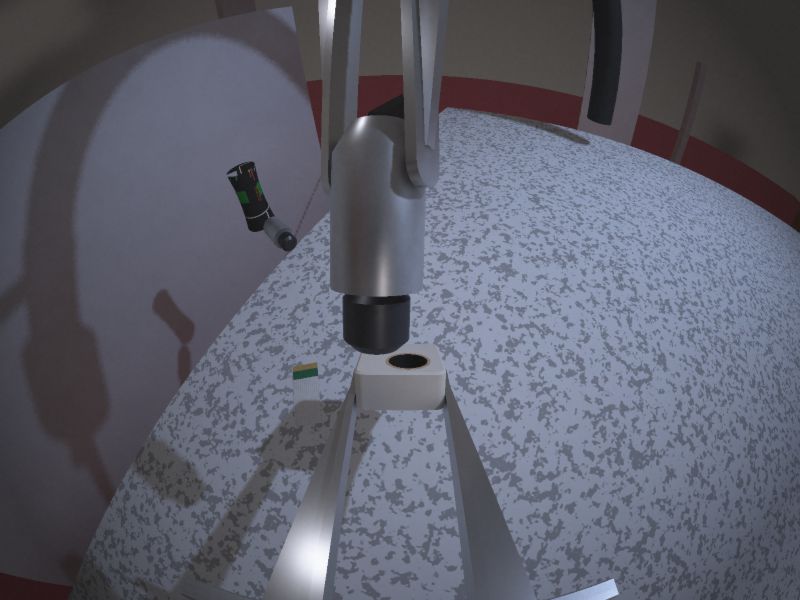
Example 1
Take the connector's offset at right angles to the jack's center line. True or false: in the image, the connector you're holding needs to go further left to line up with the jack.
False
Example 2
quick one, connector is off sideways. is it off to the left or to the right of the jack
to the left
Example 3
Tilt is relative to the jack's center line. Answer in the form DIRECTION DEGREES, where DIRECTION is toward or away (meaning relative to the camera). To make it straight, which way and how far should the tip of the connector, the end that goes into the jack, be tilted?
toward 2
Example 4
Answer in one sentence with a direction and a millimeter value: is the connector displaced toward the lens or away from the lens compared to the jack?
It is displaced 50 mm toward the lens.
